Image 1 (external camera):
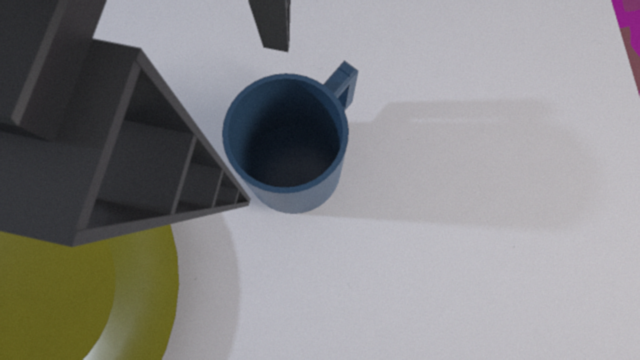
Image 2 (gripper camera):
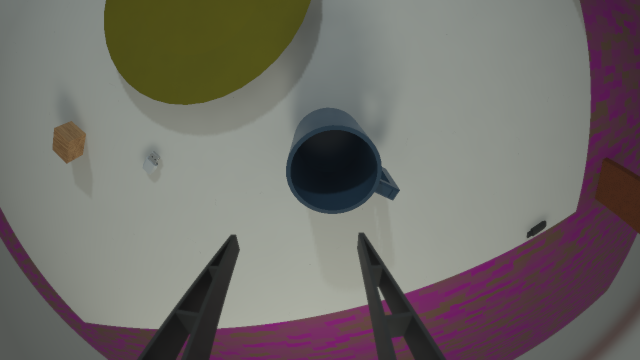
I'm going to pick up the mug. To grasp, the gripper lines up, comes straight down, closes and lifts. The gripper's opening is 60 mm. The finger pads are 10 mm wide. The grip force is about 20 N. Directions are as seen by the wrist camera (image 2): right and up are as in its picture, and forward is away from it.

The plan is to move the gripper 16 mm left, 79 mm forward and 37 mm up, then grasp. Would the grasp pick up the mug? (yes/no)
yes

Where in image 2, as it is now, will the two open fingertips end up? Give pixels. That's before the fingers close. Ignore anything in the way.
(249, 172) and (323, 170)

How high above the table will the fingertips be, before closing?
77 mm

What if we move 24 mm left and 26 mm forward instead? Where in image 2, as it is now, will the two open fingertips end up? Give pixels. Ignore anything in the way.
(215, 230) and (310, 230)

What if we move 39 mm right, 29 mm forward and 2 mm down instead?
(315, 235) and (410, 230)

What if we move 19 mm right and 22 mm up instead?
(272, 199) and (394, 196)

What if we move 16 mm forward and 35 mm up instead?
(245, 174) and (353, 171)
